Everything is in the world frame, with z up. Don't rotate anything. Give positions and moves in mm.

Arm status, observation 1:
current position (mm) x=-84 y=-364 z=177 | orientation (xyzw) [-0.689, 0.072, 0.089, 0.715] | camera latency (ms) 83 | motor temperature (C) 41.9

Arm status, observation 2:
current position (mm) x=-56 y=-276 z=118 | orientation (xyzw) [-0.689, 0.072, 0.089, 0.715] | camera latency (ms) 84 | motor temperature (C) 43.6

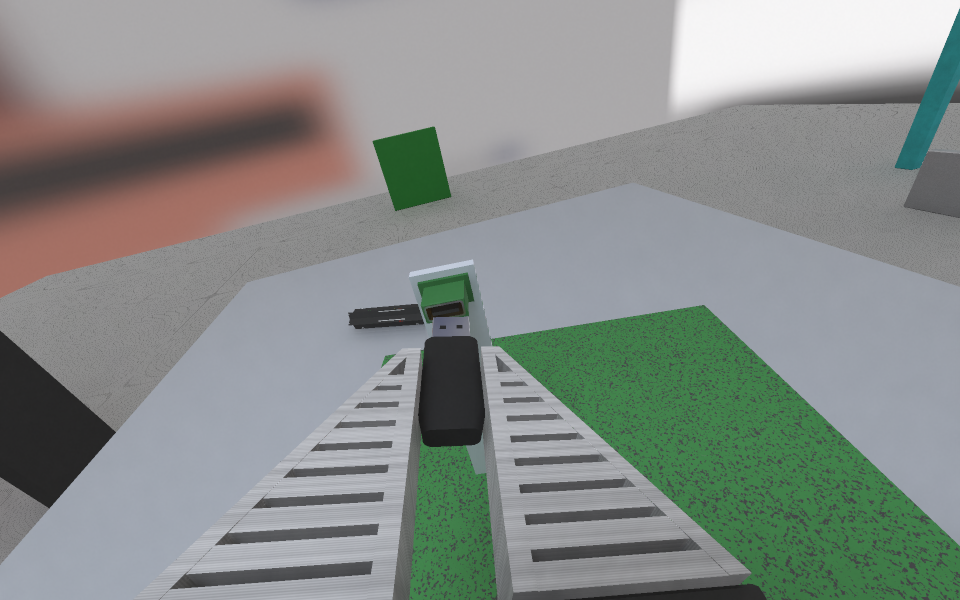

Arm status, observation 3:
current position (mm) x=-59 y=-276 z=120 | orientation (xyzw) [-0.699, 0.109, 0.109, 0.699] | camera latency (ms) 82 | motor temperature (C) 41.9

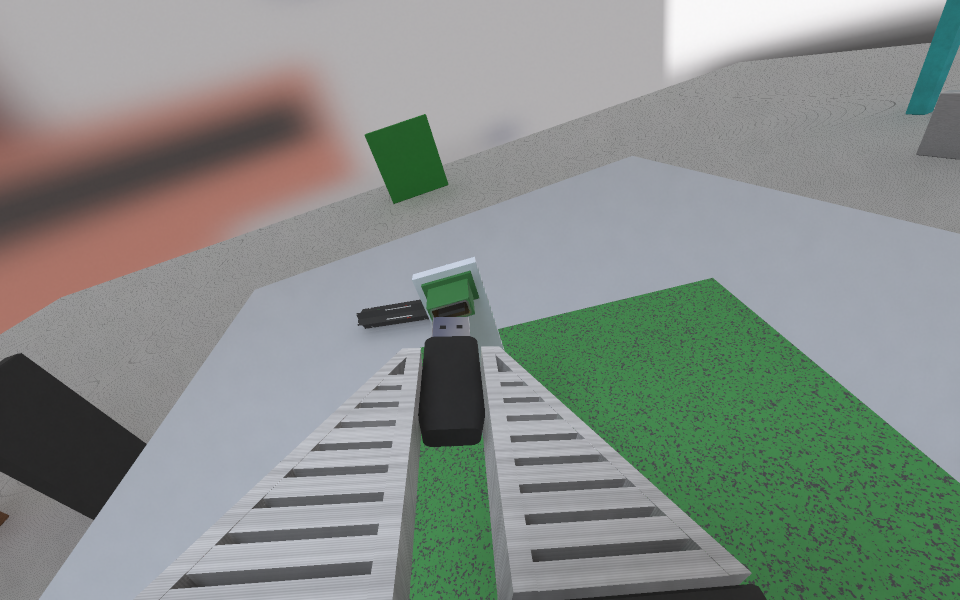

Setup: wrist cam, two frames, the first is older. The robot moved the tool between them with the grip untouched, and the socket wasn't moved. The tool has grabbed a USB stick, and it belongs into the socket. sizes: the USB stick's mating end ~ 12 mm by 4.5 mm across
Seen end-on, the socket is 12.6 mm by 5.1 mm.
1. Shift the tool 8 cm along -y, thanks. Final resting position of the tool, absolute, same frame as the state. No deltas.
x=-59 y=-356 z=120

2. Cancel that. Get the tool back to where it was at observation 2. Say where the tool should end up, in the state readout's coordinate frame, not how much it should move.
x=-56 y=-276 z=118
